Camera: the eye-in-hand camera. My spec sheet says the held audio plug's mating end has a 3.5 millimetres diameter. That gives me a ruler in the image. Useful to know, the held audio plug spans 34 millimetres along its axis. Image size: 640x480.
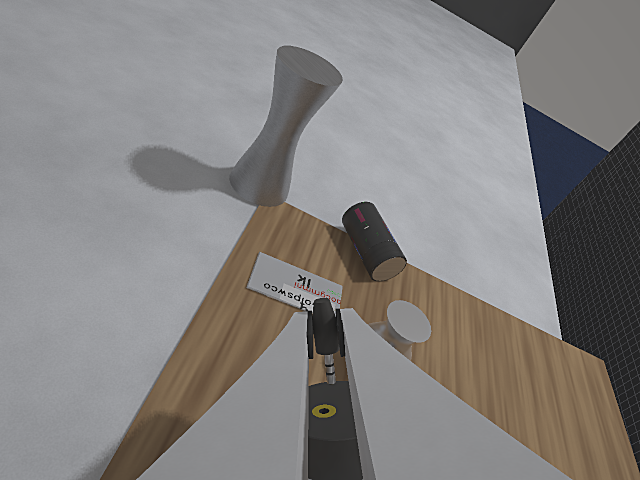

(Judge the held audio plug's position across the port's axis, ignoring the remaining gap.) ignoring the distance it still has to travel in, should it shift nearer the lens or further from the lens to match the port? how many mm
nearer the lens, 2.8 mm

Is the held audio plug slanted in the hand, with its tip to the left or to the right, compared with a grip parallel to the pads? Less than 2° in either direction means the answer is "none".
right

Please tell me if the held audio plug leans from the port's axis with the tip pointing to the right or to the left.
right

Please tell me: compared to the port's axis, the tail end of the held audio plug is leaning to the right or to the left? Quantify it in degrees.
left, 3.8°

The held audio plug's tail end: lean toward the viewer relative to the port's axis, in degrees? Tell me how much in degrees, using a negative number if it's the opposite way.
0.2
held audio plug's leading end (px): (331, 383)
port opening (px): (324, 411)
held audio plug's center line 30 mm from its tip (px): (322, 310)
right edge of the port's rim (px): (329, 410)
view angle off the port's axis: 59.6°
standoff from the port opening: 10.1 mm
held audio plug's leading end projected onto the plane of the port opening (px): (332, 406)
